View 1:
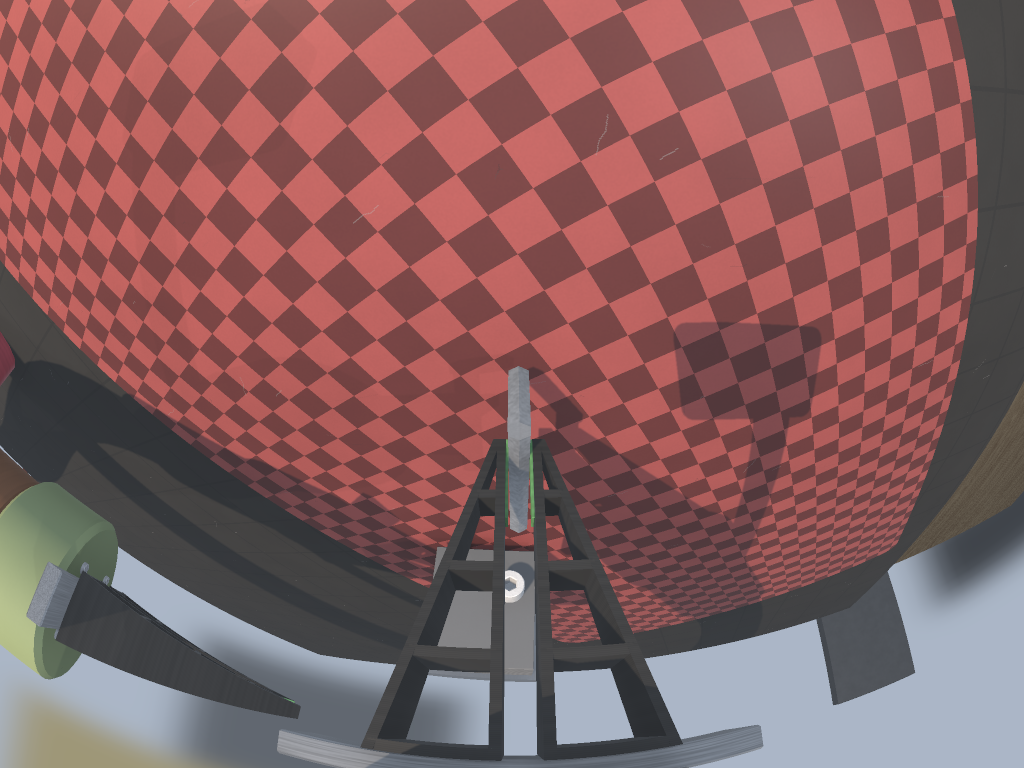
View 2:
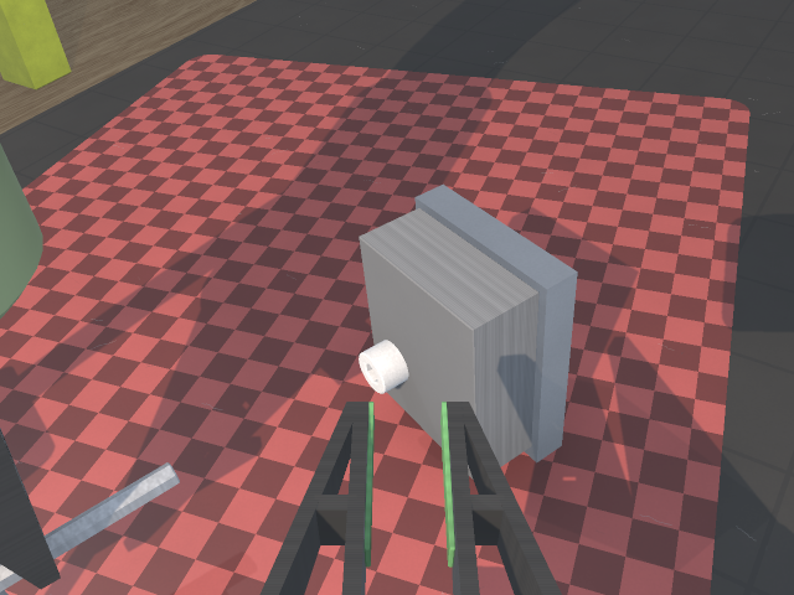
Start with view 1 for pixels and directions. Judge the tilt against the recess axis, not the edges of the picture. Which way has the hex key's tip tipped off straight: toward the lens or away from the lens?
Toward the lens, by 2.6°.

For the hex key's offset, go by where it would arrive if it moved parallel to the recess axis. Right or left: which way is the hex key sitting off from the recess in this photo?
right

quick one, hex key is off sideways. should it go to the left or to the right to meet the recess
to the left
